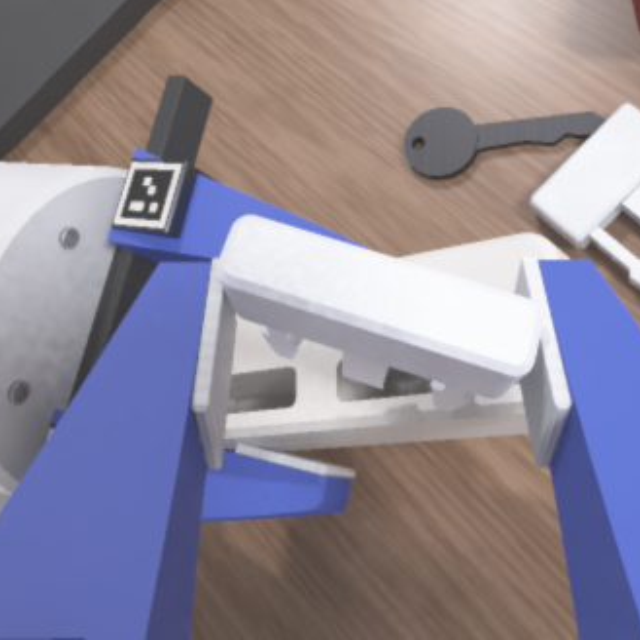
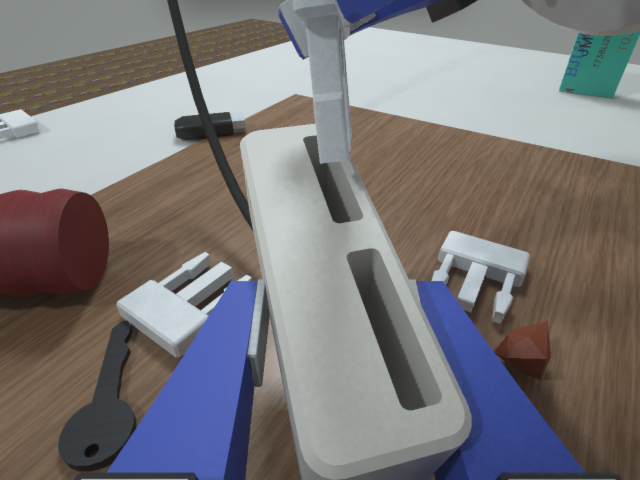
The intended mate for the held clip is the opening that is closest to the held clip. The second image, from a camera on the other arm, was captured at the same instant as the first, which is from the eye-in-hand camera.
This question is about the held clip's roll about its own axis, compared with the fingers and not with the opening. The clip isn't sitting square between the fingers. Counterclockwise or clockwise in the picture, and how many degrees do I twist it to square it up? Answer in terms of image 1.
Counterclockwise, 18°
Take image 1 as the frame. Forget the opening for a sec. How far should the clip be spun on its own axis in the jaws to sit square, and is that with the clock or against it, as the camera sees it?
18 degrees against the clock
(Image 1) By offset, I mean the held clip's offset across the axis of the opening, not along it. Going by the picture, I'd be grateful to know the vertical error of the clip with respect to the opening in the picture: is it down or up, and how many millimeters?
Down, 1.9 mm
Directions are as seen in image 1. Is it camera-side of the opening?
No.
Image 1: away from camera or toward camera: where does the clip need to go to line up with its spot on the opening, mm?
toward camera, 4.3 mm
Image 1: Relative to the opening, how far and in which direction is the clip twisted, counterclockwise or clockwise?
It's twisted 18° clockwise.
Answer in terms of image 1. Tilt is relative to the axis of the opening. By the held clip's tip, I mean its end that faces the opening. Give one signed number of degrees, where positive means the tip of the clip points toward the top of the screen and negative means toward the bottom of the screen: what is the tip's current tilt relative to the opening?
-11
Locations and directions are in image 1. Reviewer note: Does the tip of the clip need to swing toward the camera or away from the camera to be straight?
The tip needs to swing 30° toward the camera.
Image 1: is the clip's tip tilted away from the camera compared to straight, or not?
yes
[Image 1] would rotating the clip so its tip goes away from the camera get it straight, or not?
no
